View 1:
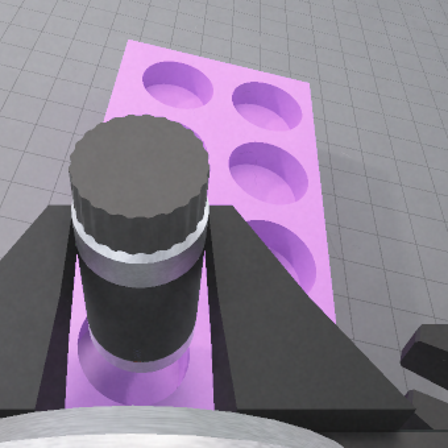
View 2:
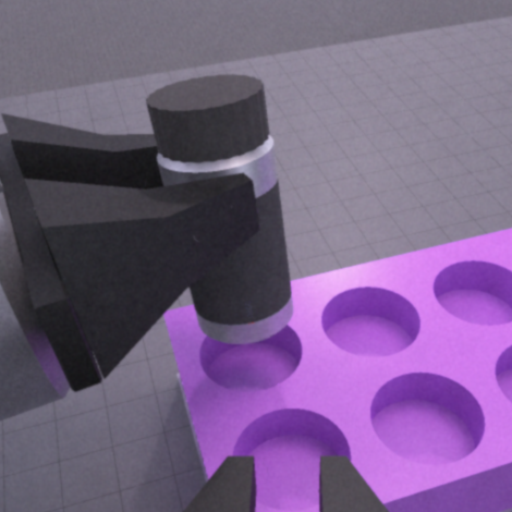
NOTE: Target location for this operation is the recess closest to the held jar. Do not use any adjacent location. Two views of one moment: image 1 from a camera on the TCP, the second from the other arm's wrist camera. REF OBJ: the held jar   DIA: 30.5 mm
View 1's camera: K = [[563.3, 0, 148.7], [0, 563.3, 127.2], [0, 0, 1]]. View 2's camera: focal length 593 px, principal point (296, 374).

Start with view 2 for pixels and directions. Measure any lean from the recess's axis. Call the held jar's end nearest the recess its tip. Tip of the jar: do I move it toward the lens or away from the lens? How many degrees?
Away from the lens, 10°
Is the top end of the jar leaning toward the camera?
No
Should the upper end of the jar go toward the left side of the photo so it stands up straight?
No
